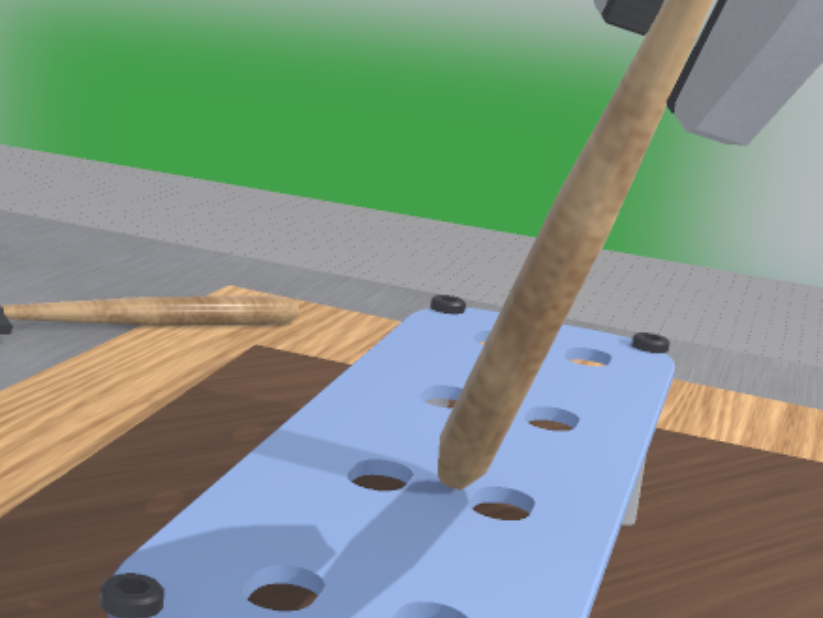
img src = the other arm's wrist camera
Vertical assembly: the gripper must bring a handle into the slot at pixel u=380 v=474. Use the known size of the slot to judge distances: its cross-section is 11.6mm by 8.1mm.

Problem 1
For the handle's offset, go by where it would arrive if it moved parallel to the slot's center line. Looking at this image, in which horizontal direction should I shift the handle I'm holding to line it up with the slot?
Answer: To the left.
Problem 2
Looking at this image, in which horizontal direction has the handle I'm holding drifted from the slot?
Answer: To the right.
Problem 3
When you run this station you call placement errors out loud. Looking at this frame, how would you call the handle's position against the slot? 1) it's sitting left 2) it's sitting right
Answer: 2
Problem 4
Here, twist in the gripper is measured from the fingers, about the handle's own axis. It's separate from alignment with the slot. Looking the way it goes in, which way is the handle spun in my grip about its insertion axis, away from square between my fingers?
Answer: Clockwise
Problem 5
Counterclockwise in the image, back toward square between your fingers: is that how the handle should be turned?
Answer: Yes
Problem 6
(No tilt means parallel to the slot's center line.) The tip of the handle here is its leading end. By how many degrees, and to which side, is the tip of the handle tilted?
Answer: 16° to the left
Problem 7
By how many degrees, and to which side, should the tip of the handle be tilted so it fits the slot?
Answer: 16° to the right
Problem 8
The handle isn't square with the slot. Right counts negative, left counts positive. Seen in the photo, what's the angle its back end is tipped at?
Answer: -16°
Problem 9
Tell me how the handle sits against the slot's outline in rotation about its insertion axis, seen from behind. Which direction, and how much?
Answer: Counterclockwise, 14 degrees
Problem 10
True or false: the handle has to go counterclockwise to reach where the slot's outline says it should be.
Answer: False.
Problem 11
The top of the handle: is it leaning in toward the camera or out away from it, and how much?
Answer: In toward the camera, 12 degrees
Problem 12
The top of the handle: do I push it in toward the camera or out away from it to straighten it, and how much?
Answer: Out away from the camera, 12 degrees
